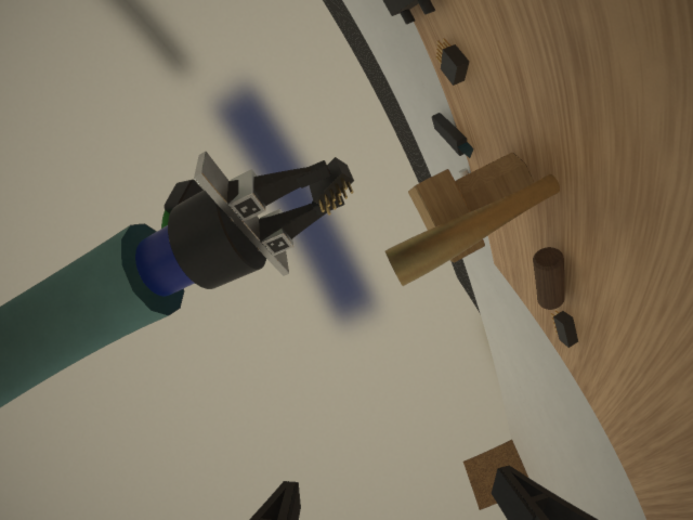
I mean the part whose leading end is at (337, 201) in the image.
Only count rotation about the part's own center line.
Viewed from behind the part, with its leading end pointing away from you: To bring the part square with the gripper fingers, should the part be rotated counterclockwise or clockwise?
Counterclockwise
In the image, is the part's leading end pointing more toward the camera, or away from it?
Toward
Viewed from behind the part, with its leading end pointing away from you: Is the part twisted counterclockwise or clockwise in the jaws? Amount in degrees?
Clockwise, 28 degrees
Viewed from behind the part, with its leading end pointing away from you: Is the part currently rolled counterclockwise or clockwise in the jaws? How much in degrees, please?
Clockwise, 28 degrees
